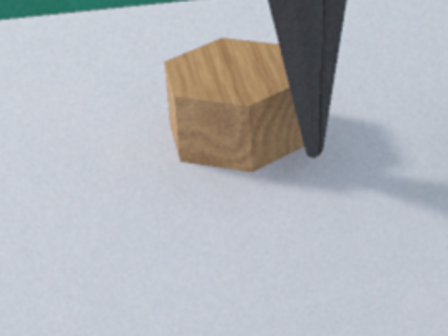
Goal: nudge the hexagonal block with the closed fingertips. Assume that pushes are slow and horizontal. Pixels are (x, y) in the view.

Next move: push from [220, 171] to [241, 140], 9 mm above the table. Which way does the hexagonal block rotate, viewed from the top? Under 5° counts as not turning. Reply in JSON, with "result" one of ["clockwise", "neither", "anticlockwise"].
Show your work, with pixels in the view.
In the view, it goes mostly up.
The center of mass is at [236, 102]. Projected to the push's height, it's at [237, 119].
The push's line passes right of the center of mass.
Pushing up, right of the center of mass, turns it counterclockwise.
Answer: {"result": "anticlockwise"}
